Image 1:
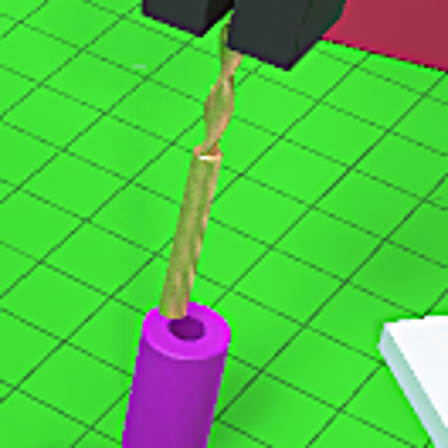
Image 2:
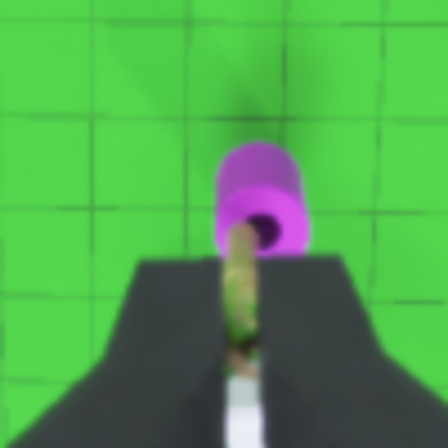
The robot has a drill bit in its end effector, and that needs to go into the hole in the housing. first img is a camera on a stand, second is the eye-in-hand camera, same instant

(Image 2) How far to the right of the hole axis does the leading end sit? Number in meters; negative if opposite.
-0.0028

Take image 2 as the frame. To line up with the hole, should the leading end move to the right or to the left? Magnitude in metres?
0.0028 m right

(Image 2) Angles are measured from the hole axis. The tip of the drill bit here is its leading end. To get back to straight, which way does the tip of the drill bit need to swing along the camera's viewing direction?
Toward the camera
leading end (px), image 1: (171, 312)
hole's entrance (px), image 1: (187, 328)
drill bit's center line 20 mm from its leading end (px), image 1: (197, 198)
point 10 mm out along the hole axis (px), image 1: (197, 276)
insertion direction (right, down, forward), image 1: [-0.01, 0.69, 0.72]
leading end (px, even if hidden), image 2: (241, 236)
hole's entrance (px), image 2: (261, 231)
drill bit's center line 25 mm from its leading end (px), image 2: (241, 279)
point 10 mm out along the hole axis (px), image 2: (263, 254)
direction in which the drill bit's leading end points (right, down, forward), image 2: [0.06, -0.23, 0.97]
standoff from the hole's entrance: 0.0016 m
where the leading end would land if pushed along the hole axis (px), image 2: (241, 232)
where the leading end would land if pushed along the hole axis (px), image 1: (170, 321)
